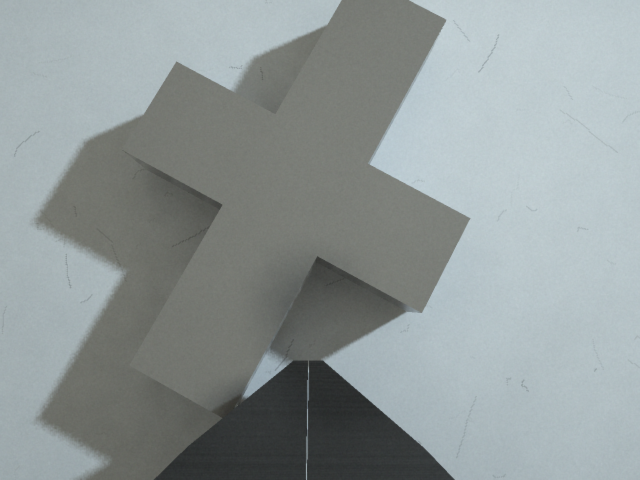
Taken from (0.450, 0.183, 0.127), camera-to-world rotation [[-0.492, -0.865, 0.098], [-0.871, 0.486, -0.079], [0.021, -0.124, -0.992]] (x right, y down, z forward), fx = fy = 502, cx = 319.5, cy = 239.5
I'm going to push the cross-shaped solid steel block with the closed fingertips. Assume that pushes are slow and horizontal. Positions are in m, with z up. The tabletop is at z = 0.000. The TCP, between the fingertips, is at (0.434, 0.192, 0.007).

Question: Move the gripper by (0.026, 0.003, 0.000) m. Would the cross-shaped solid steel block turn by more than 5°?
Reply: Yes.

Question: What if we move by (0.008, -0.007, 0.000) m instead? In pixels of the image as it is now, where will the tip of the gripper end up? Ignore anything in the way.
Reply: (319, 339)

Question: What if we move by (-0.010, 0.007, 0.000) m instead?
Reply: (301, 440)
